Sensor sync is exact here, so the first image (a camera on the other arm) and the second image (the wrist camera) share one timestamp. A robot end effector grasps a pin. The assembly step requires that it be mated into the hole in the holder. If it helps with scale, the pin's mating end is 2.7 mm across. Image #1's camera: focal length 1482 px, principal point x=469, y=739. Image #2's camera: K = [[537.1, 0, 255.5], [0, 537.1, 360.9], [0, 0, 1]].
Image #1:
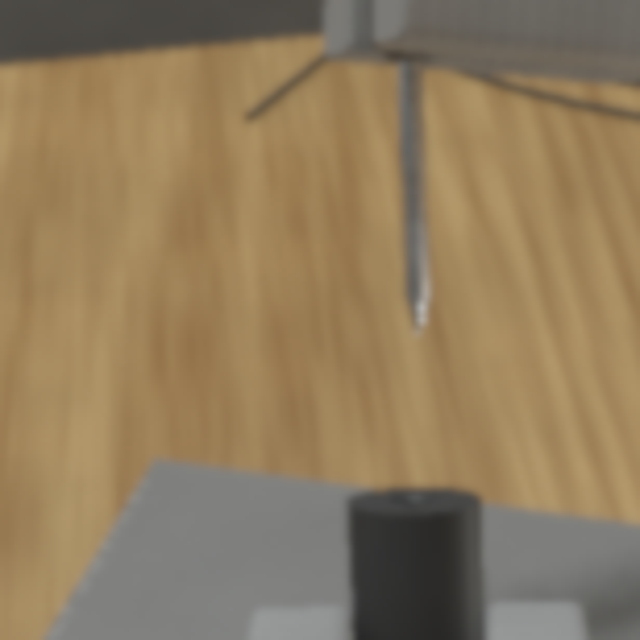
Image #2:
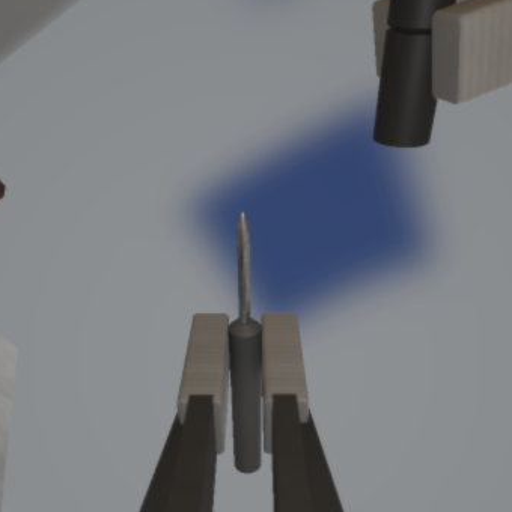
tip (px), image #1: x=417, y=333
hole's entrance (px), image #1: x=413, y=499
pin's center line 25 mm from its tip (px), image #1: x=410, y=77
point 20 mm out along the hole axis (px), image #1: x=406, y=257
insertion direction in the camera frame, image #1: [0.02, 0.93, 0.36]
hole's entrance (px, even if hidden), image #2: x=400, y=139
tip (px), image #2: x=242, y=212
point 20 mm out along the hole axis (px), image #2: x=387, y=229
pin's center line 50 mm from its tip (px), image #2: x=246, y=396
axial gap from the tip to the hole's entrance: 11 mm
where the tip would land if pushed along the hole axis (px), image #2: x=241, y=159
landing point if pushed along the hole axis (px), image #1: x=420, y=433
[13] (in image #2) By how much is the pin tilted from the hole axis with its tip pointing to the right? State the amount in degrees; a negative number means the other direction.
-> 0
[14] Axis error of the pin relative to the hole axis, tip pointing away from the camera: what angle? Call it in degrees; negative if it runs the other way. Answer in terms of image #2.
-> 0
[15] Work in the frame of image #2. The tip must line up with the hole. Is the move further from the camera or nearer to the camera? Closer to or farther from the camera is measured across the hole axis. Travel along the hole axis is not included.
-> further
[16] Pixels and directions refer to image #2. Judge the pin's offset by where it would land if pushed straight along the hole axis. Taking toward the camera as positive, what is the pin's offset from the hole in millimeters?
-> 17 mm
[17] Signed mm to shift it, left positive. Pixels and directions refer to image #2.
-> -31 mm
